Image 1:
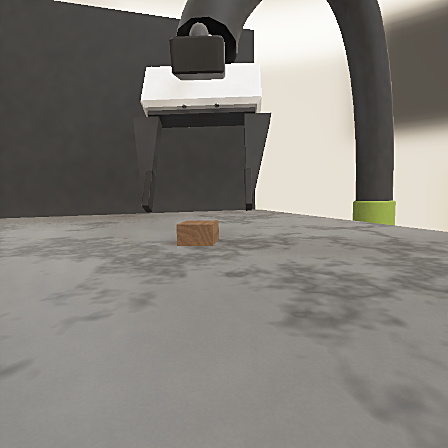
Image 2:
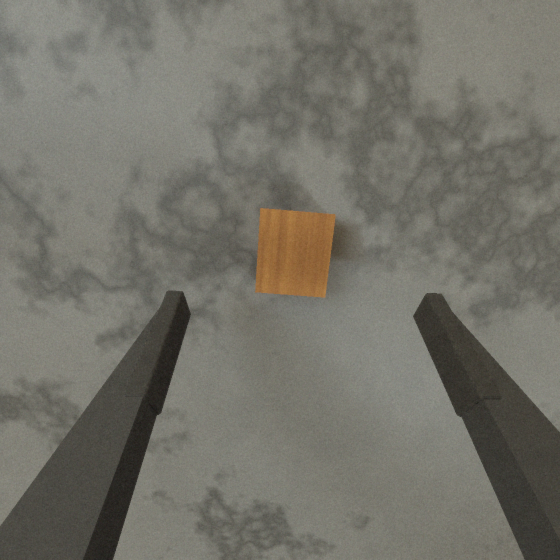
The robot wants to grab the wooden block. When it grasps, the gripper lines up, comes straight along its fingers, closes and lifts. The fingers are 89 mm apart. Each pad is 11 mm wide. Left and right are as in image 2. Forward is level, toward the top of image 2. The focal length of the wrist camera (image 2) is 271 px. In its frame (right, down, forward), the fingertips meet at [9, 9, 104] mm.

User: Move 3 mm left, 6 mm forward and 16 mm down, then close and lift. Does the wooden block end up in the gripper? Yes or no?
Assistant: Yes
